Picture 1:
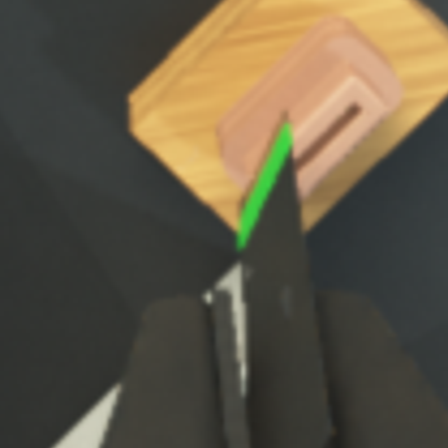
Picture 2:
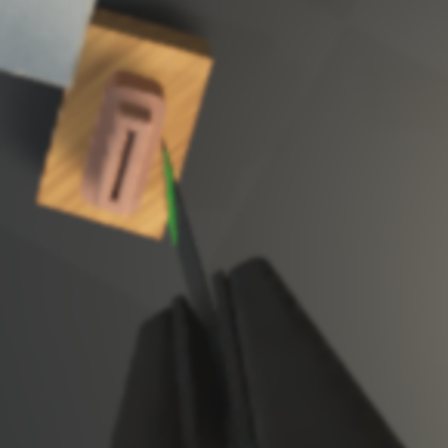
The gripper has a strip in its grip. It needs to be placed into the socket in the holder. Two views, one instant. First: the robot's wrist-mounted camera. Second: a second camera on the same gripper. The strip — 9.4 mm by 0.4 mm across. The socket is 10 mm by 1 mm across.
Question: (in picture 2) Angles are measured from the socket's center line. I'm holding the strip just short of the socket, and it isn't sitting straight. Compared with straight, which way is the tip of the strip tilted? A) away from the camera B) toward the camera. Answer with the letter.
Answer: B
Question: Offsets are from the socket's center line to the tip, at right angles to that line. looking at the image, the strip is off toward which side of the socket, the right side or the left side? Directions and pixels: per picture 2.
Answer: the right side
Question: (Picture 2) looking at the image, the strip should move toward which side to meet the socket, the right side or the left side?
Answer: the left side
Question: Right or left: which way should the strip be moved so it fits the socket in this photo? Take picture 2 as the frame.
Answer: left
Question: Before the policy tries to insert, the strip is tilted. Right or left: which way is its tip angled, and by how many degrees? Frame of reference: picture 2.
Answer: Left, 6 degrees
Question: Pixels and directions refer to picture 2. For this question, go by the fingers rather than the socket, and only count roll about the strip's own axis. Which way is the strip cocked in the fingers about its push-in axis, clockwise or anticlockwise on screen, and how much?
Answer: clockwise, 29°
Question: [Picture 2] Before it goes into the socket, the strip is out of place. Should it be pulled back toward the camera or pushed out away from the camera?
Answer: Pushed out
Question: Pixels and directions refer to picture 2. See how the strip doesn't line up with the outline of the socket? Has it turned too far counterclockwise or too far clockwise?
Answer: counterclockwise
